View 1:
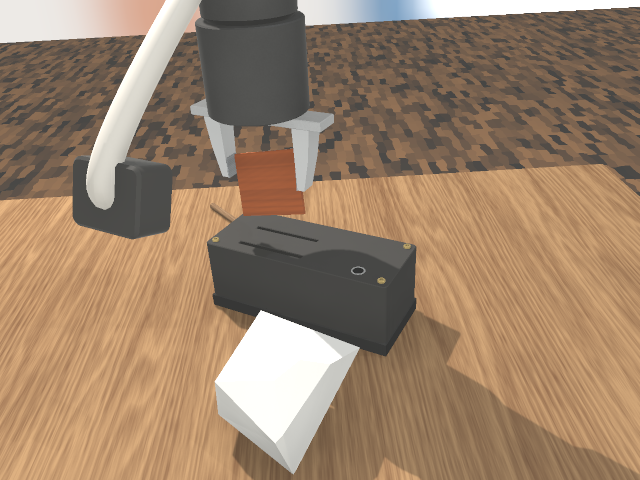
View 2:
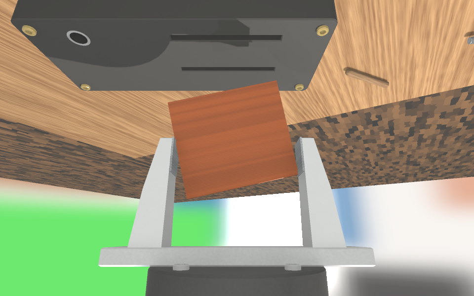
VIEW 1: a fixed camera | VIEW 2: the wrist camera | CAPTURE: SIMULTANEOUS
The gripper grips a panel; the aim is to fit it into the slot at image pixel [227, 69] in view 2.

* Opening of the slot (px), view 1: (286, 233)
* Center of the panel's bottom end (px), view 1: (273, 214)
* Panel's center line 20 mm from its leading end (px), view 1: (269, 184)
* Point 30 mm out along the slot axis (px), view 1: (283, 195)
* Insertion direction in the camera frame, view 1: [0.05, 0.86, 0.51]
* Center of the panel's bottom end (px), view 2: (222, 91)
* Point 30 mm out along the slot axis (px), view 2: (227, 121)
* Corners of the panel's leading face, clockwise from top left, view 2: (167, 102), (276, 80), (275, 82), (168, 103)
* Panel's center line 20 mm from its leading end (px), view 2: (232, 136)
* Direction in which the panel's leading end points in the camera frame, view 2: [-0.21, -0.97, 0.09]
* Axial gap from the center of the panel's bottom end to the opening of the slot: 23.3 mm
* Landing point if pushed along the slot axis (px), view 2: (223, 48)
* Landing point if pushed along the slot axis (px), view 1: (276, 245)
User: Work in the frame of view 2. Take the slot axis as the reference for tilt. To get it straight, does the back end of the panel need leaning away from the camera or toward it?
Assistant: Toward the camera
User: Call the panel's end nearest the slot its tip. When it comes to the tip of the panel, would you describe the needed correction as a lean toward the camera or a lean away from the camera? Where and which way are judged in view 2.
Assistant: Away
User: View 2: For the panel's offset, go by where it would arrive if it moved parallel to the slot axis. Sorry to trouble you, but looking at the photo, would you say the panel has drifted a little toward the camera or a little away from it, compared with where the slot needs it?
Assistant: toward
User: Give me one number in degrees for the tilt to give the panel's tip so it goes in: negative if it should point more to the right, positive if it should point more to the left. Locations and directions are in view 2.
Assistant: -13°
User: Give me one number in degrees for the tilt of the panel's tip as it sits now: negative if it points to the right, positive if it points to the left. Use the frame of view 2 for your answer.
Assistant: +13°
